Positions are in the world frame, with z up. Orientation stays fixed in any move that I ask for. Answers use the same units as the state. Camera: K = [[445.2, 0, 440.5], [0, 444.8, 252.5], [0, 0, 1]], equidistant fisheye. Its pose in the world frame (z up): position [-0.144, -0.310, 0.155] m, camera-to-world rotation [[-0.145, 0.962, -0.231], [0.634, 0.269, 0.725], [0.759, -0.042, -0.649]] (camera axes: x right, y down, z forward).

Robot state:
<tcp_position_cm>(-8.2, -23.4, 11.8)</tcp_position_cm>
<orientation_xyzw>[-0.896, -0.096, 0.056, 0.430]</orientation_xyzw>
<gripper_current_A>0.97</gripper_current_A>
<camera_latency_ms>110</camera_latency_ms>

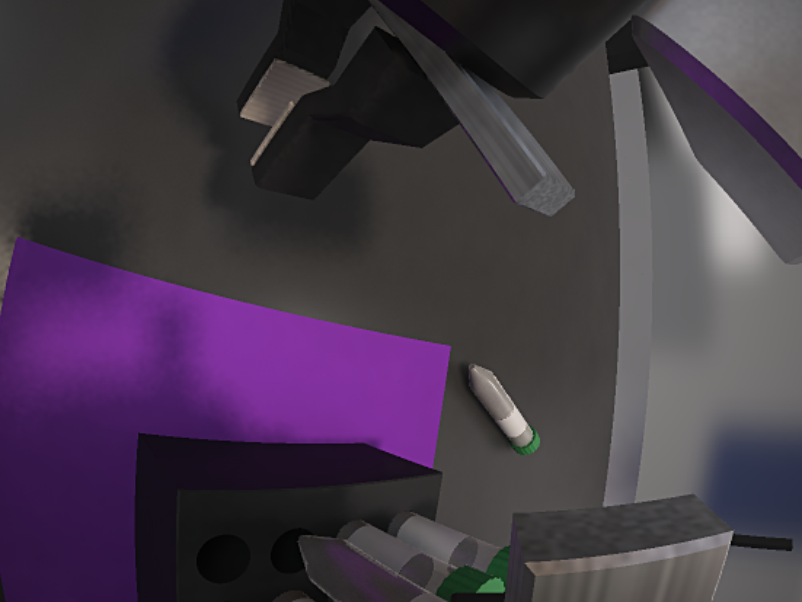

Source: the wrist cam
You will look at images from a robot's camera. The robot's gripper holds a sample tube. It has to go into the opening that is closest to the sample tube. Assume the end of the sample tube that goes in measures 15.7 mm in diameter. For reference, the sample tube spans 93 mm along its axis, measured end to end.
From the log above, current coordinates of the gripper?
(-8.2, -23.4, 11.8)
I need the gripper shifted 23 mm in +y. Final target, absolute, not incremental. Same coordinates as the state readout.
(-8.2, -21.1, 11.8)
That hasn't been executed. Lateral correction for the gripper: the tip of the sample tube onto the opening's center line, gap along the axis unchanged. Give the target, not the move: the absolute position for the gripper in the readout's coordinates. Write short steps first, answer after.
Now at (-8.2, -23.4, 11.8)
Move by (0.5, -0.1, 0.0)
x: -8.2 + 0.5 = -7.7
y: -23.4 - 0.1 = -23.5
z: 11.8 + 0.0 = 11.8
Final answer: (-7.7, -23.5, 11.8)
